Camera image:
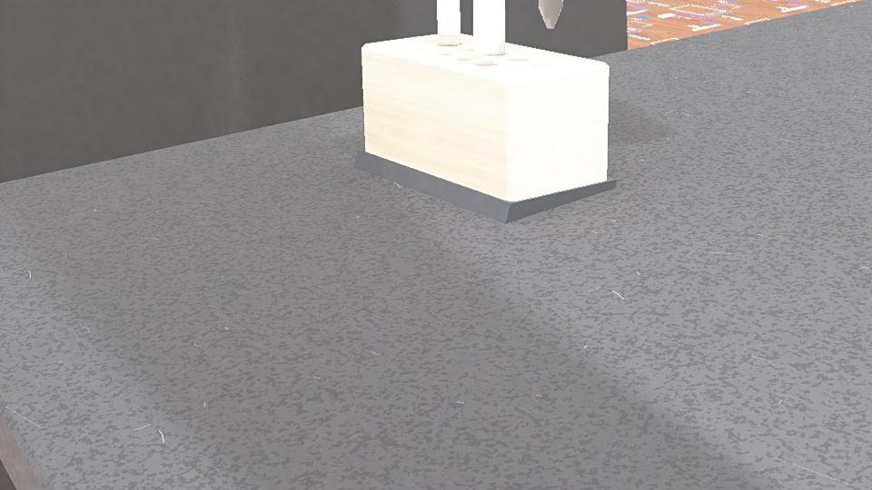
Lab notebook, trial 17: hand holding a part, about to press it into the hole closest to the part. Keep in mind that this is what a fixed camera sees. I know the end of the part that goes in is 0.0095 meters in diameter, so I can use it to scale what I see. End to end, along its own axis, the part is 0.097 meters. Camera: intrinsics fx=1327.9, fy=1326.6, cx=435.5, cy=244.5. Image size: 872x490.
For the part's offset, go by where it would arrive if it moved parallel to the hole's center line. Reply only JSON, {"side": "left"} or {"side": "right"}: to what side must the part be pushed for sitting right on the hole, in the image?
{"side": "left"}

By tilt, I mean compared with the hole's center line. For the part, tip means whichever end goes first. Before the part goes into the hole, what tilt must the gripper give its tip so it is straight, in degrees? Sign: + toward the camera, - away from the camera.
-6°

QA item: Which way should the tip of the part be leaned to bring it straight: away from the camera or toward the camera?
The tip should be leaned 6° away from the camera.

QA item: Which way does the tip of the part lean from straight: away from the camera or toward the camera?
The tip leans 6° toward the camera.
